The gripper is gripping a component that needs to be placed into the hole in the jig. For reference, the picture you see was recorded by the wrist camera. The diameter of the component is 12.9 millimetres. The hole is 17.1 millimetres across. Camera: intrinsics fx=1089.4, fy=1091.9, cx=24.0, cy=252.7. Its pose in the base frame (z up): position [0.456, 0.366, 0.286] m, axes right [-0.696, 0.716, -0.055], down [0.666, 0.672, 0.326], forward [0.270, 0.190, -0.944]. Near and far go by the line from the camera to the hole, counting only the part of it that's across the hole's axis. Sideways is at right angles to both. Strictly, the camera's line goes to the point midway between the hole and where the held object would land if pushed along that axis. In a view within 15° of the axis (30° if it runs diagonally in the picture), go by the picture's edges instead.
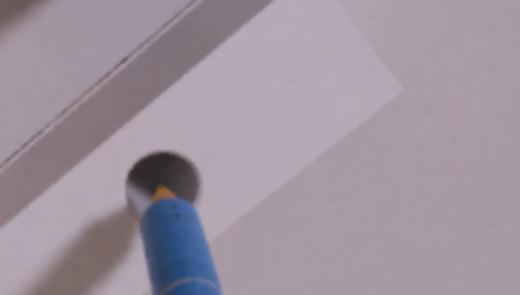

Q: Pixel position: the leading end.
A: (160, 187)

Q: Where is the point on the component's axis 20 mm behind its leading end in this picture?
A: (170, 224)

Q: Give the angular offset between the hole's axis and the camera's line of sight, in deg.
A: 20

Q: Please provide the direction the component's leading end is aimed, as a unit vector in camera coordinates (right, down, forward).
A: [0.01, -0.45, 0.89]

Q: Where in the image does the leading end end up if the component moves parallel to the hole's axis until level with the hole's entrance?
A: (159, 185)

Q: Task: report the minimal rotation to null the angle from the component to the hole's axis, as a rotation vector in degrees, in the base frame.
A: [2, -3, 0]

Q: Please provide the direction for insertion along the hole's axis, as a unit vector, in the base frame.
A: [-0.01, -0.08, -1.00]

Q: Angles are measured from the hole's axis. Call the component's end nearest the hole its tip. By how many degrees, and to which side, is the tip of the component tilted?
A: 2° to the right

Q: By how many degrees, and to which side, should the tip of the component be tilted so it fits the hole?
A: 2° to the left

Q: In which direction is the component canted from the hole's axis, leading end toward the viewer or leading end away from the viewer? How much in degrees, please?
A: 3° toward

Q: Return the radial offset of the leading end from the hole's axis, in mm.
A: 1.2
